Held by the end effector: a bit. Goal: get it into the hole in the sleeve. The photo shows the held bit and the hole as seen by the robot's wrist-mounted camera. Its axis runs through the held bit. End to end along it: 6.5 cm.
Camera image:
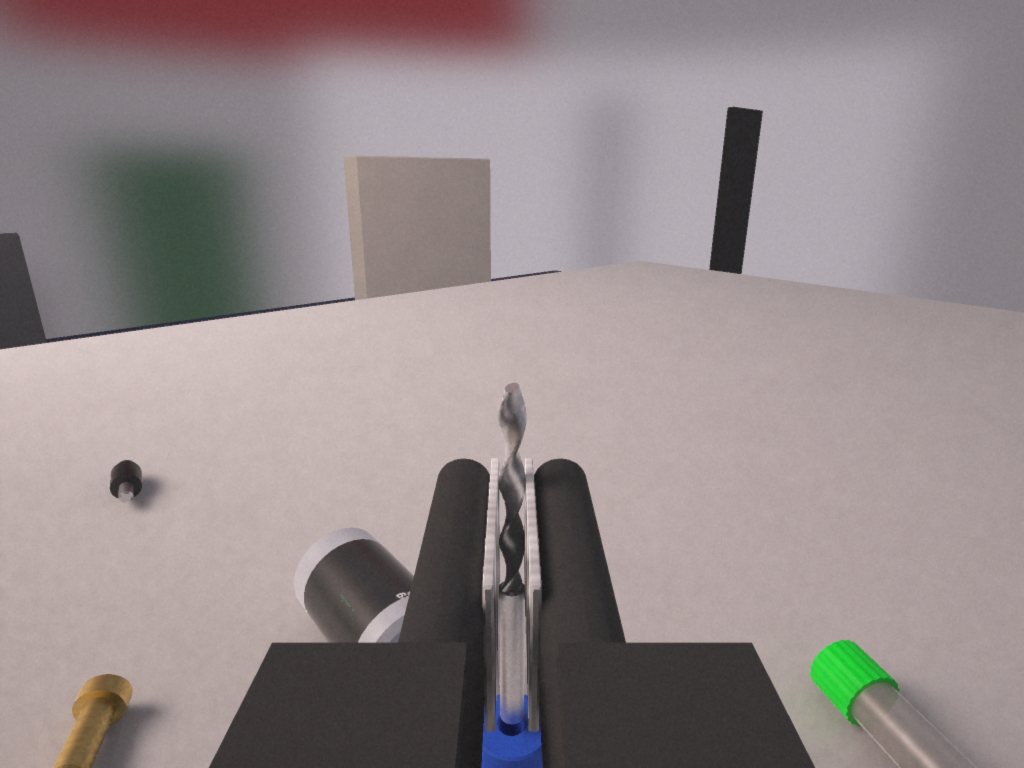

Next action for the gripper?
It's lined up and straight, so slide it straight in.
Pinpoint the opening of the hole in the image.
[512, 723]
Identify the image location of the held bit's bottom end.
[511, 715]
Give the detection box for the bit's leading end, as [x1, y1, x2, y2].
[502, 707, 521, 723]
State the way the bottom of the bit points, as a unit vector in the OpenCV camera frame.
[0.00, 0.94, 0.34]
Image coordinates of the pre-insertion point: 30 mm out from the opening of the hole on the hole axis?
[513, 589]
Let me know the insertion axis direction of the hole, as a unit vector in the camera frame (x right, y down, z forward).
[-0.01, 0.94, 0.33]
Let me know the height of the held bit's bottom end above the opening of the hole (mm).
1.7
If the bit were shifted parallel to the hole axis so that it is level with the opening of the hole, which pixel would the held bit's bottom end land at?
[511, 722]
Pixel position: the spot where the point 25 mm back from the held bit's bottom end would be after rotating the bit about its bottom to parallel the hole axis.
[512, 605]
